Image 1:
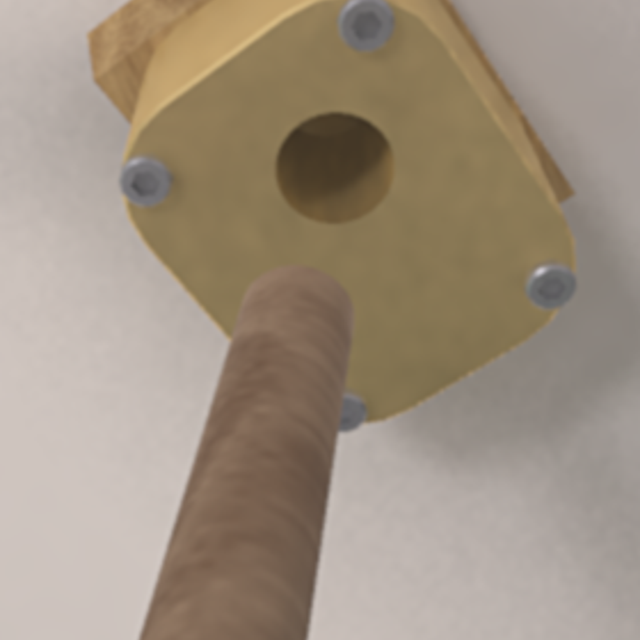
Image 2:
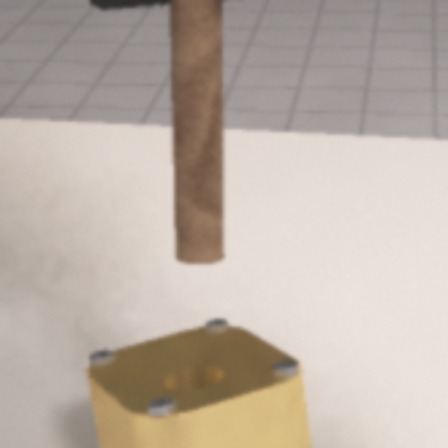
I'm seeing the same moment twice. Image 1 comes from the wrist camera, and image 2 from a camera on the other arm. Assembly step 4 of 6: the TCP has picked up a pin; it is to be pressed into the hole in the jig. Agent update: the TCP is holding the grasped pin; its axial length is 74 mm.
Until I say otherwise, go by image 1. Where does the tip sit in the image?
x=297, y=316
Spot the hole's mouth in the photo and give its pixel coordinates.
x=335, y=169
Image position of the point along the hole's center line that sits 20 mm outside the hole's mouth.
x=344, y=252
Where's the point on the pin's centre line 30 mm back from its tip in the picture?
x=251, y=521
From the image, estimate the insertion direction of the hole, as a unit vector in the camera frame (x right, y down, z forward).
[-0.01, -0.53, 0.85]
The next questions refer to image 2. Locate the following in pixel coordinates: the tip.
x=199, y=257
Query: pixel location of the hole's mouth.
x=193, y=378
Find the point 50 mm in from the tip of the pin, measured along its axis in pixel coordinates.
x=196, y=21
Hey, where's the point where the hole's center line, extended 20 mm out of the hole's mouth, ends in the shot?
x=180, y=292
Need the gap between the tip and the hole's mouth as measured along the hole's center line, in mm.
26.6 mm
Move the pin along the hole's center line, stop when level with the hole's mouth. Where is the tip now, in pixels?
x=217, y=371
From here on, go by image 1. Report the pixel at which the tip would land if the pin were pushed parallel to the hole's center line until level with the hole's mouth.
x=293, y=196
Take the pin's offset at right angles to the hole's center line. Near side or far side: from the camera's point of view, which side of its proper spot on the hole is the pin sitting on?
Far side
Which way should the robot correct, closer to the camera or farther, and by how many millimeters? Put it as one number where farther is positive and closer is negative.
-2.8 mm
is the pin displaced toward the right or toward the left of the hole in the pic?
toward the left
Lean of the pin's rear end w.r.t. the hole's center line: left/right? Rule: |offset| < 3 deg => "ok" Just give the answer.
left
